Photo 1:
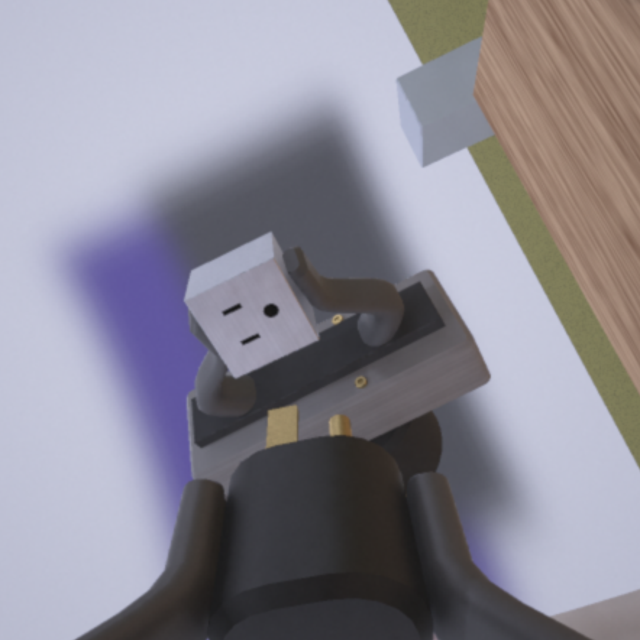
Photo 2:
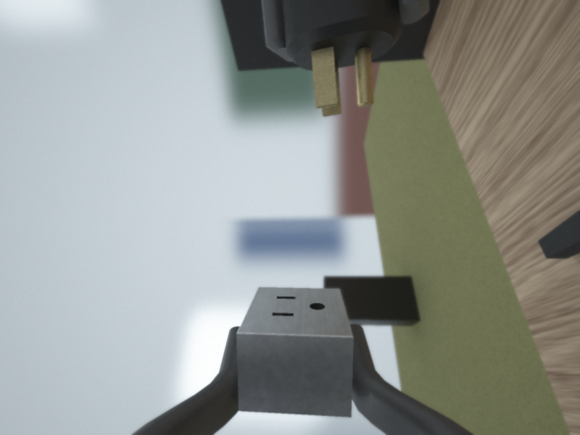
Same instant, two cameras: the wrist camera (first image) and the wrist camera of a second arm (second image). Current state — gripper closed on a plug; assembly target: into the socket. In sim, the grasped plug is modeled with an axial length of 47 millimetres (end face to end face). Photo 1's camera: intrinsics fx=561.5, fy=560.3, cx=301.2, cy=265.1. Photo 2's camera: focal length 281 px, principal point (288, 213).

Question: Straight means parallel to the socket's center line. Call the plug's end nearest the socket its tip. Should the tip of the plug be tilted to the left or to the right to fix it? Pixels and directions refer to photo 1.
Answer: The tip should be tilted to the left.

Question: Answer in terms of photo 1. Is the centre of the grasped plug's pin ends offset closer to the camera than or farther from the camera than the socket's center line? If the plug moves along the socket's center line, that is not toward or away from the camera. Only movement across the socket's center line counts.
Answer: closer

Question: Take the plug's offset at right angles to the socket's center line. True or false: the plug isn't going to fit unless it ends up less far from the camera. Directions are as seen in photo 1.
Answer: False

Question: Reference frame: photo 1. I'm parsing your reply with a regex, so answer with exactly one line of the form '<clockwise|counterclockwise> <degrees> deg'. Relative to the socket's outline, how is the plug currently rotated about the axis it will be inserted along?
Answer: clockwise 11 deg

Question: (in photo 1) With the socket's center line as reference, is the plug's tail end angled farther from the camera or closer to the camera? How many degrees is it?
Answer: 2° farther

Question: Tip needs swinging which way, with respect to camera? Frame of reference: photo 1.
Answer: Away from the camera.

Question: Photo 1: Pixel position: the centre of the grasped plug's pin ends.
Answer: (313, 426)

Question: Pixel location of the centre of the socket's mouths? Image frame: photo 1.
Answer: (255, 318)

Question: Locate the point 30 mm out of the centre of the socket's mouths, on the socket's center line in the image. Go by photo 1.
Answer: (255, 369)

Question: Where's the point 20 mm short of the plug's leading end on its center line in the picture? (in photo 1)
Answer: (316, 499)

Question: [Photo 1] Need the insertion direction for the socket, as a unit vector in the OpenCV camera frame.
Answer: [-0.08, -0.39, 0.92]

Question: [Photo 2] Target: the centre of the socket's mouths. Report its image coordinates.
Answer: (299, 305)

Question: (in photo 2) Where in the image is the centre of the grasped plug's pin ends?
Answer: (346, 108)

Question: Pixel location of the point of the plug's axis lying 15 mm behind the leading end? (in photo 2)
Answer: (342, 57)

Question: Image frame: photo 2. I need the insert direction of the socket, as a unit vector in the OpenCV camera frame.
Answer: [0.01, 0.99, 0.12]

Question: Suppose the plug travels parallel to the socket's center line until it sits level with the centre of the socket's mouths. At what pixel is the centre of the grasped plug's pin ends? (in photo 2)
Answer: (342, 306)

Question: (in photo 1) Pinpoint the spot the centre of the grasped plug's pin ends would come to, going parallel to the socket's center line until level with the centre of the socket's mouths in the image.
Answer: (293, 297)

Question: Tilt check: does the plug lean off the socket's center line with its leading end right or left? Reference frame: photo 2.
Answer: right
